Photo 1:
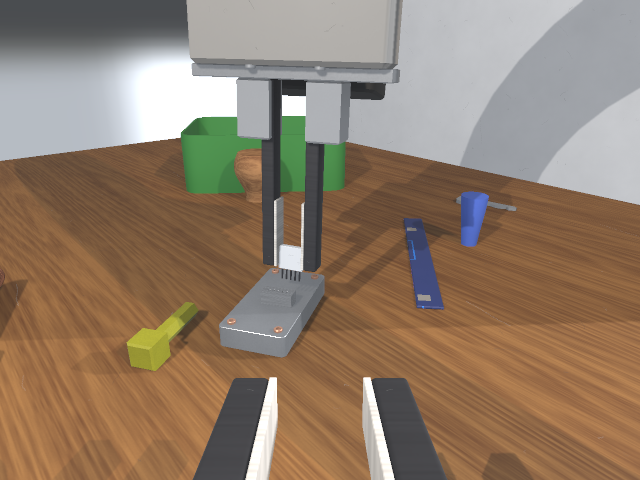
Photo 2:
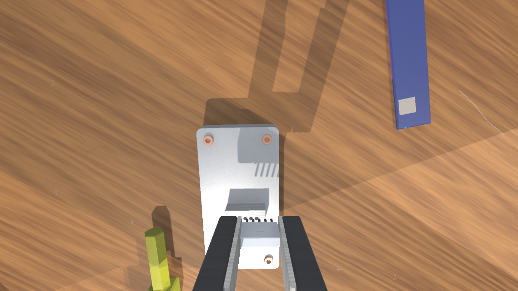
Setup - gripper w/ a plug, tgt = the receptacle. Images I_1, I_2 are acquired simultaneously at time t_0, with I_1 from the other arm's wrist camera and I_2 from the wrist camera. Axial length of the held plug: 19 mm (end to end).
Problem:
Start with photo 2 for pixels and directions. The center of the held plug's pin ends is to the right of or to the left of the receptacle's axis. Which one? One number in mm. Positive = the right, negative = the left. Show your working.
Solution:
Leading end at (259, 219), receptacle at (245, 218)
Gap along the axis ≈ 6.5 mm
Pushed straight in, it lands at (259, 212)
Its miss has a component of 13.5 px to the right
Scale that way ≈ 2.23 px/mm
Offset = 13.5 / 2.23 = 6.1 mm
Final answer: 6.1
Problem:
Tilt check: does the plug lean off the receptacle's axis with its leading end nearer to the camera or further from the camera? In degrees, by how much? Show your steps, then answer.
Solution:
If it were straight, the plug would be seen about 29° from end-on
It's seen about 22° from end-on
Its back end leans 29 - 22 = 7° nearer to the camera, so its leading end points further from the camera
Final answer: 7 degrees further
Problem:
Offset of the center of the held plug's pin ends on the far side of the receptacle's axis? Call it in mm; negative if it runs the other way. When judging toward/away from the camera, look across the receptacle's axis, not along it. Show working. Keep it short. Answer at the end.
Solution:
Photo 2: leading end at (259, 219), receptacle at (245, 218)
Photo 1: leading end at (290, 279), receptacle at (278, 290)
Let g be the gap along the axis, d the offset away from photo 2's camera, and s the offset to the right in photo 2
s ≈ 6.0 mm
In photo 2 it looks -0.4 mm out along the axis: 0.49 g + 0.87 d - 0.05 s = -0.4
In photo 1 it looks 5.9 mm out along the axis: 0.88 g - 0.42 d - 0.23 s = 5.9
Solving: g = 6.5 mm, d = -3.8 mm
Final answer: -3.8
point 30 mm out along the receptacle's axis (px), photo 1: (276, 241)
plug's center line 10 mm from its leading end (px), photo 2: (259, 230)
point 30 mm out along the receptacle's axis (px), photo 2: (238, 264)
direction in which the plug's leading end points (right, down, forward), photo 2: [-0.02, -0.10, 1.00]
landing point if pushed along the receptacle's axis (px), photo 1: (290, 290)
